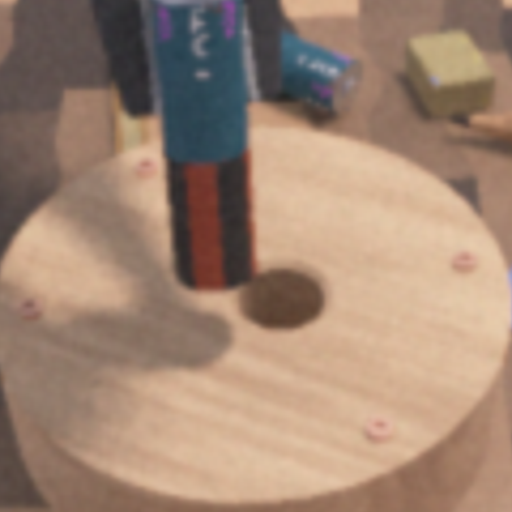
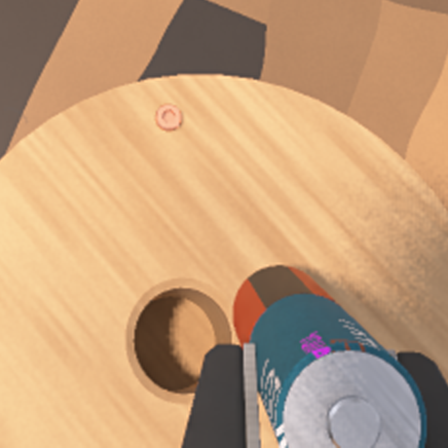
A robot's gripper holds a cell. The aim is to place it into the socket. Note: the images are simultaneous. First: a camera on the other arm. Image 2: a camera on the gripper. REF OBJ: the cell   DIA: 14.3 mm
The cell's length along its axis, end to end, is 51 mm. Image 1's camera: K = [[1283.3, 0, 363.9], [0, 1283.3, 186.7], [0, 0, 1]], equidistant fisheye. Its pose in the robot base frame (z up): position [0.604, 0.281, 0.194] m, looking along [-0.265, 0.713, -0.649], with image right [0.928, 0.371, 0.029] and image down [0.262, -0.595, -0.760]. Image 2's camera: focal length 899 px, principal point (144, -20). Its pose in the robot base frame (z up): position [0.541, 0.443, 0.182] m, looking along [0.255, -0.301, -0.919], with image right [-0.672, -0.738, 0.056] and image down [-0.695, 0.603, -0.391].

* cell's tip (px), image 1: (215, 273)
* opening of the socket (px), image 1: (280, 293)
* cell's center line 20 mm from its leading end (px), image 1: (207, 167)
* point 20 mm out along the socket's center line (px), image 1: (278, 211)
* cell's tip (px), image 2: (280, 314)
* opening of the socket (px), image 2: (184, 339)
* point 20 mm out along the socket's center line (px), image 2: (197, 336)
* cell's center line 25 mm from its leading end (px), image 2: (307, 356)
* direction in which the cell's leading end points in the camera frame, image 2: [0.01, 0.16, 0.99]
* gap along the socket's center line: 13.2 mm
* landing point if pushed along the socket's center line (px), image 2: (264, 318)
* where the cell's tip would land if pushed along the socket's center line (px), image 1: (219, 326)
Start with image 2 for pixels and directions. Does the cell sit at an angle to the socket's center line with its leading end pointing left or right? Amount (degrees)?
4° right
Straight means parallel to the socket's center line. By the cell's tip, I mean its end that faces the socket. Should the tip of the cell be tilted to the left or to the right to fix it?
The tip should be tilted to the left.
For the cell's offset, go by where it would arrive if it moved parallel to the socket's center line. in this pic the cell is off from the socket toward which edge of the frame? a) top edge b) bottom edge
a
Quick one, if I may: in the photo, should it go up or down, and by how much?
Down, 3.2 mm
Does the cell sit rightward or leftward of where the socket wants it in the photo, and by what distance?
Rightward, 13.1 mm
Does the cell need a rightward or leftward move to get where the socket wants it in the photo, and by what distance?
Leftward, 13.1 mm
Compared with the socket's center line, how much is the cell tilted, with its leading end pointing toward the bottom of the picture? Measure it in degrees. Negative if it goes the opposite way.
-14
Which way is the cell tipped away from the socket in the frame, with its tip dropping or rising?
rising
